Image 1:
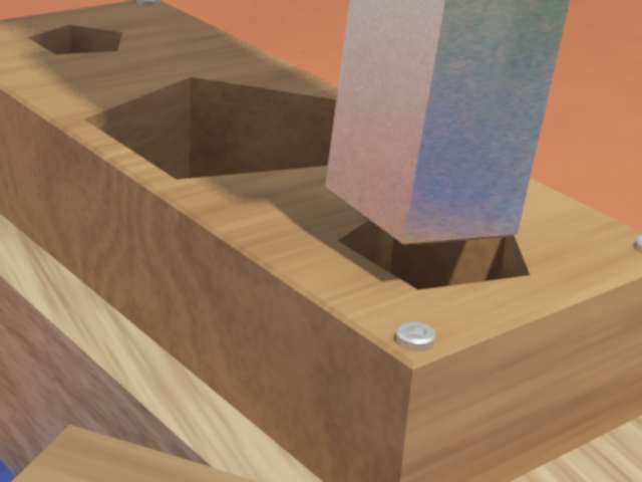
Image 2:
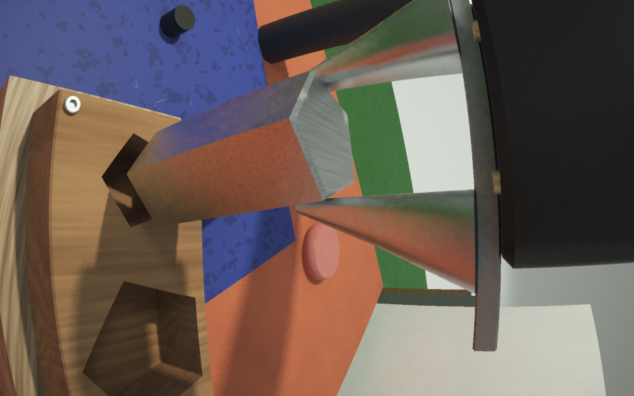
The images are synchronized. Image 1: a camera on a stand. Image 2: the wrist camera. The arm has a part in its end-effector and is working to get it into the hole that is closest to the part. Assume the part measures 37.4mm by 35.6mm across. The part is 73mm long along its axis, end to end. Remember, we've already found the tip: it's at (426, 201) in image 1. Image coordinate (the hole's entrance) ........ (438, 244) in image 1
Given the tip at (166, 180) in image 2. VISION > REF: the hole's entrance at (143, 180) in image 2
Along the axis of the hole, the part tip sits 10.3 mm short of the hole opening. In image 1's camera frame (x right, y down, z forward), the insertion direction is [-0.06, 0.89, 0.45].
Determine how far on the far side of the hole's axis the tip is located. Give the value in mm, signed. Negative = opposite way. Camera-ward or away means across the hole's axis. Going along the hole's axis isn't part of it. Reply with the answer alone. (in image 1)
-2.9
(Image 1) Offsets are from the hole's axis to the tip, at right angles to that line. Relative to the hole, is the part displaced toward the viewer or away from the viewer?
Toward the viewer
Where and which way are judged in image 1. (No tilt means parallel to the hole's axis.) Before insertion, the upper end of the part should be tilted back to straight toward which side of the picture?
Left
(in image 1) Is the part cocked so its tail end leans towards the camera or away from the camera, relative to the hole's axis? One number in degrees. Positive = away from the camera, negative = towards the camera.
-4
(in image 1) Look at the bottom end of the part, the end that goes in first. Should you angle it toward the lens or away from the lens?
toward
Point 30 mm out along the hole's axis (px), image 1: (454, 101)
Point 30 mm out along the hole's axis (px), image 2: (189, 173)
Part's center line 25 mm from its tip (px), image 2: (208, 167)
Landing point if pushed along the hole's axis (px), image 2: (151, 182)
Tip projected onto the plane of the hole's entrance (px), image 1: (420, 248)
